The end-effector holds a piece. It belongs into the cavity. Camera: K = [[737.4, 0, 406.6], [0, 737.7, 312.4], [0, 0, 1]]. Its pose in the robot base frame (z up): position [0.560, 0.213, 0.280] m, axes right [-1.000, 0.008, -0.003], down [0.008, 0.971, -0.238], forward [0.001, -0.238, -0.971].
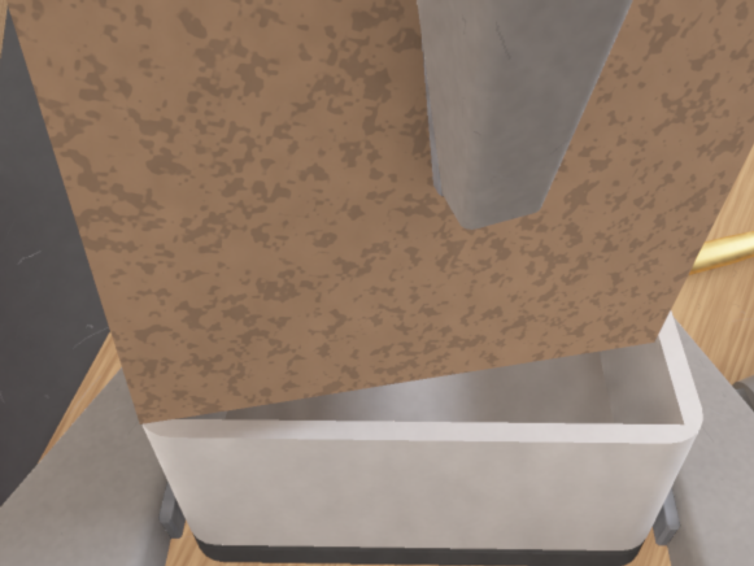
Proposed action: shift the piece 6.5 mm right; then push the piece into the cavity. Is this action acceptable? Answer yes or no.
No. Swing the piece's tail end 5° left, pivoting on its leading end. Twist it 16° clockwise, as seen from its tail end. Then make that move, and guide it straight in.

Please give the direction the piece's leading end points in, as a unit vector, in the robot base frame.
[0.09, 0.49, -0.87]

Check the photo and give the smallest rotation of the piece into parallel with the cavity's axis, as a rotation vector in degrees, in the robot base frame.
[0, 4, 3]

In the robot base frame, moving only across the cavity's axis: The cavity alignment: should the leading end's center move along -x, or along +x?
-x

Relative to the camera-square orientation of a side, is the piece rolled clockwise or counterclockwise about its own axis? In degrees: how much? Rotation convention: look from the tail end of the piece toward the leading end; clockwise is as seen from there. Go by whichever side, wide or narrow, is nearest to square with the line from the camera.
14° counterclockwise

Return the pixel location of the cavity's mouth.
(420, 246)

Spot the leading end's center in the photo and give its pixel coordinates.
(361, 214)

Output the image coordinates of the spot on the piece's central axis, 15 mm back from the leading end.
(367, 92)

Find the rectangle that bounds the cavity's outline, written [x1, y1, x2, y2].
[155, 127, 684, 424]

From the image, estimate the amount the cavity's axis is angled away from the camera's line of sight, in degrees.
49

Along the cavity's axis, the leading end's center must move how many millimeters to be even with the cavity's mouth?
4.6 mm

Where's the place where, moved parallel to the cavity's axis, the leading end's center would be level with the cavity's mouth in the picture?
(363, 245)

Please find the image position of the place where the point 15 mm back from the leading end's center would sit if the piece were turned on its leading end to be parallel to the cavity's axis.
(353, 91)
